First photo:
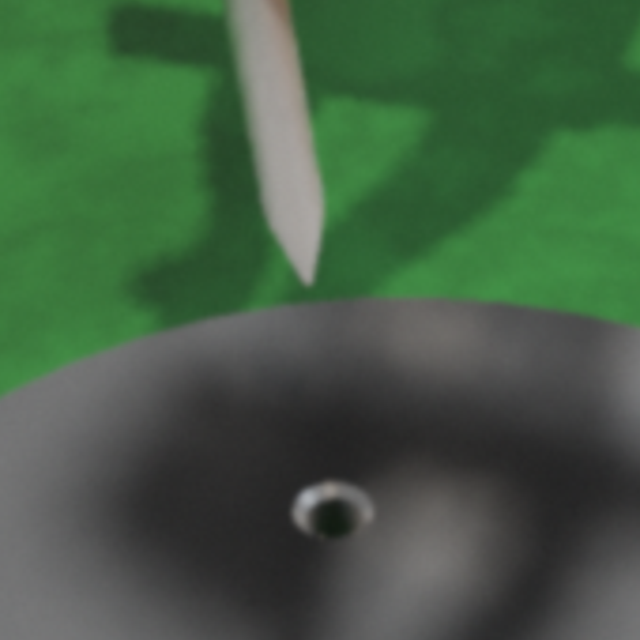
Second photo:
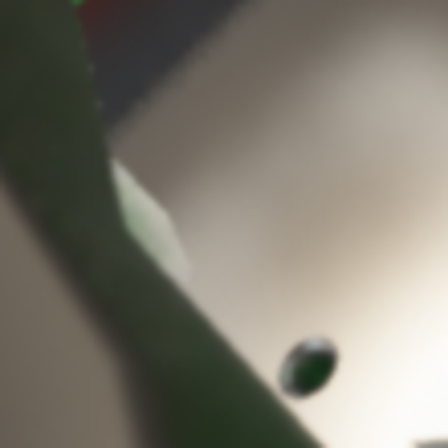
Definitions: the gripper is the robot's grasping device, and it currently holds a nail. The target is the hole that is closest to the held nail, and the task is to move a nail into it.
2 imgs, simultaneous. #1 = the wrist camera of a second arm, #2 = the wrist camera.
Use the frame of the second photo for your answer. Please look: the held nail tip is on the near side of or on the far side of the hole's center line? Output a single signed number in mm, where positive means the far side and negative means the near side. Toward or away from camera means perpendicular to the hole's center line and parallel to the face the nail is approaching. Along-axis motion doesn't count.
-4.1
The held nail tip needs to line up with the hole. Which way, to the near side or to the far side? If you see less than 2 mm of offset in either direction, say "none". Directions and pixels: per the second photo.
Far side
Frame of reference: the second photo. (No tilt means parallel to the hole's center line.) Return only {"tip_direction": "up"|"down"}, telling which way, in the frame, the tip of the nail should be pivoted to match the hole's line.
{"tip_direction": "up"}
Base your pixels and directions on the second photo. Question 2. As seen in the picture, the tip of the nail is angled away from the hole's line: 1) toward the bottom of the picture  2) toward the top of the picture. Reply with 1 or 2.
1
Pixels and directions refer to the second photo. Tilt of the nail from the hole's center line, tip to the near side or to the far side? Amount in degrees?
2° to the far side
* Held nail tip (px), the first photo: (308, 281)
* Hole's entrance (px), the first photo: (333, 510)
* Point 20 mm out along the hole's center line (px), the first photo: (326, 355)
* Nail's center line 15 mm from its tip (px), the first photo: (282, 144)
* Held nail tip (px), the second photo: (189, 278)
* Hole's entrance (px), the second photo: (308, 367)
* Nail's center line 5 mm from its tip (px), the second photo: (161, 250)
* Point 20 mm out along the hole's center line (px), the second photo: (198, 290)
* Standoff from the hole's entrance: 25.6 mm
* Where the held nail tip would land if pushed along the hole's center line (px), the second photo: (334, 380)
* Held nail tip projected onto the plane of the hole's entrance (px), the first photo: (318, 483)
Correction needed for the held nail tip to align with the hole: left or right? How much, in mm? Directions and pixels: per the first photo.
1.4 mm right
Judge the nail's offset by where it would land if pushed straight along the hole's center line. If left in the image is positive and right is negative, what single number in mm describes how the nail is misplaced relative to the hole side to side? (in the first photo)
+1.4 mm
